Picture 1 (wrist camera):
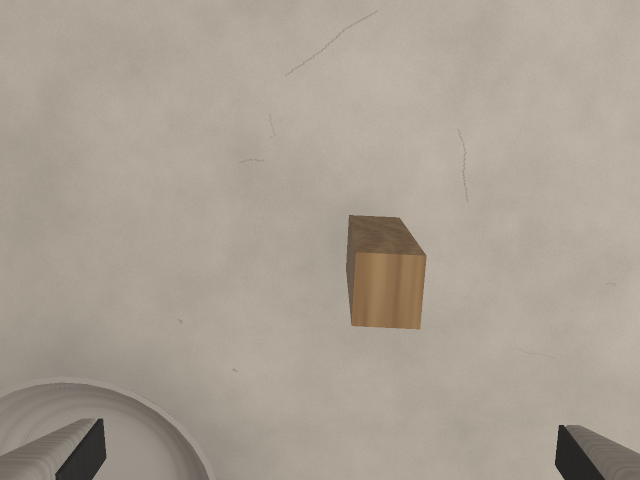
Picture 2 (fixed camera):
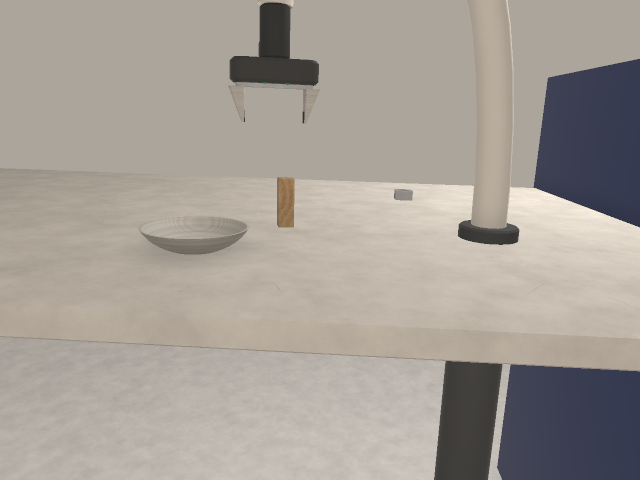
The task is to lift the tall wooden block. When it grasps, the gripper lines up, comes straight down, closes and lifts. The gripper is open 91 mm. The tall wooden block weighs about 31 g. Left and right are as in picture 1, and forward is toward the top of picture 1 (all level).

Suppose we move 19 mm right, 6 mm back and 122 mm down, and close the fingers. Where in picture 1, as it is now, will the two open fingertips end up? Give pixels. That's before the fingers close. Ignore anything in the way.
(266, 289) and (483, 291)

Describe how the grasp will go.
It's held firmly, and lifts cleanly.

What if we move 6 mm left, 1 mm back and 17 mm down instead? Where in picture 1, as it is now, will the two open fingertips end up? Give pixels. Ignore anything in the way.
(110, 400) and (502, 405)

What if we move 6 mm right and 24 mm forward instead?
(124, 324) and (598, 329)

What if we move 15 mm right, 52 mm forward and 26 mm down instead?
(197, 169) and (599, 171)

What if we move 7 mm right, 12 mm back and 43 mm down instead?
(195, 392) and (518, 396)
